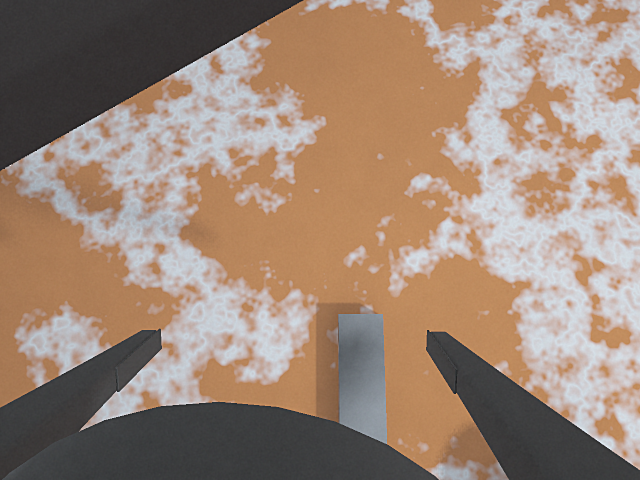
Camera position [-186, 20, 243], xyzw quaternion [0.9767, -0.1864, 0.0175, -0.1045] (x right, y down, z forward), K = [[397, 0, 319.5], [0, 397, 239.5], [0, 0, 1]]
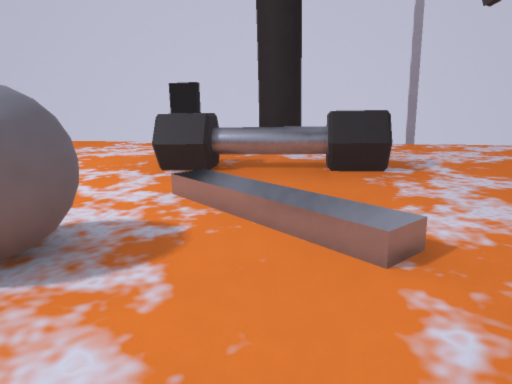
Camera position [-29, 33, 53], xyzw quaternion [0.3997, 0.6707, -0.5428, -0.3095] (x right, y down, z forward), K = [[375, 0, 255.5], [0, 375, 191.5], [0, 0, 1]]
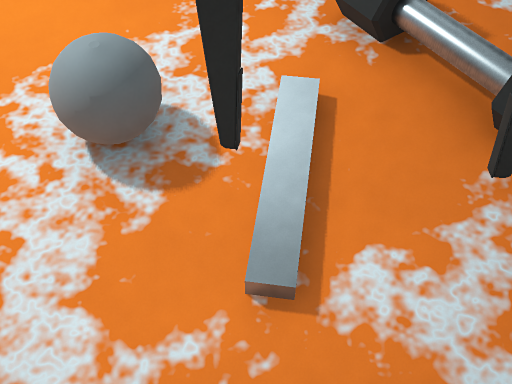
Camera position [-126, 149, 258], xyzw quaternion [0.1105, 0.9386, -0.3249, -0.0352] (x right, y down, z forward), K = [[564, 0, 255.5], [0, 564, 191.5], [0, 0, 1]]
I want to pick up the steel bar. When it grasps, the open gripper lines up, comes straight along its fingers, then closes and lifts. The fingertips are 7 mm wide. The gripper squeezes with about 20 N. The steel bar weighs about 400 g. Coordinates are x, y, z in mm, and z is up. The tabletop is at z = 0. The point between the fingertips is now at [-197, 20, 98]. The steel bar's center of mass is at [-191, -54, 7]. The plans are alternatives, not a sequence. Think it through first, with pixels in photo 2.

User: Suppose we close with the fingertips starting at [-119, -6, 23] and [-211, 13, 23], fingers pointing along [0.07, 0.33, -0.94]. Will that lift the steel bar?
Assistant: Open fingertips: [293, 220] and [413, 172]
Their height above the table: 23 mm
Way in: clear.
Between the pads: nothing. They close 9 mm short of it.
Answer: No.

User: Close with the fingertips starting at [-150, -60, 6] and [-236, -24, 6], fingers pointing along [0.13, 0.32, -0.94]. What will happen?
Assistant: Open fingertips: [204, 223] and [347, 190]
Their height above the table: 6 mm
Way in: clear.
The fingers overlap it by 9 mm from their tips.
Width at the pads: 24 mm
Once gripped, the pads press on it head-on.
Weight: about 400 g
Center of mass: [264, 202]
The pads can hold that.
Answer: It's held firmly, and lifts cleanly.

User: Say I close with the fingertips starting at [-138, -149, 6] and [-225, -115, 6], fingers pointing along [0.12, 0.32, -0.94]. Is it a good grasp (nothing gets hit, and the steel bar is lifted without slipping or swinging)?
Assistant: Open fingertips: [50, 206] and [207, 181]
Their height above the table: 6 mm
Way in: a finger hits the steel bar at [202, 170].
Answer: No.
